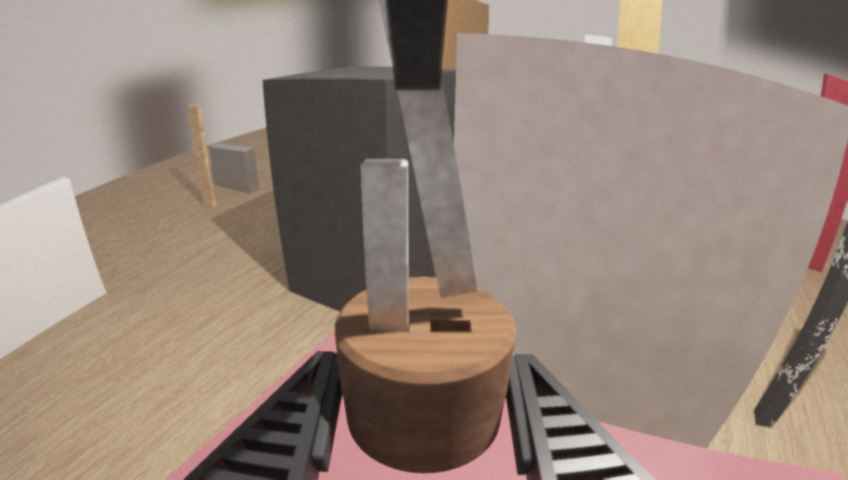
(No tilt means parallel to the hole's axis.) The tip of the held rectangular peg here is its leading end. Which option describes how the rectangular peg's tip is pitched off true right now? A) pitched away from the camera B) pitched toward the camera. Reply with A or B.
A

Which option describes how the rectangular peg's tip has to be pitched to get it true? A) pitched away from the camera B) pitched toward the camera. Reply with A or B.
B

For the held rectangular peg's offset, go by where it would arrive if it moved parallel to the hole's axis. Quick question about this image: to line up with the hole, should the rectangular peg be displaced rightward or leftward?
It should be displaced leftward.

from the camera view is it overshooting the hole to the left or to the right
to the right

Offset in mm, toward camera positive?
-5.9 mm

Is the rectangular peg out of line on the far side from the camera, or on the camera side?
On the far side from the camera, 5.9 mm.

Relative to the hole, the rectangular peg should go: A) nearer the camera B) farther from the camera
A

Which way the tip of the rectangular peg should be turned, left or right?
It should be turned to the left.

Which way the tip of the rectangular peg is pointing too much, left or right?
It points too much to the right.
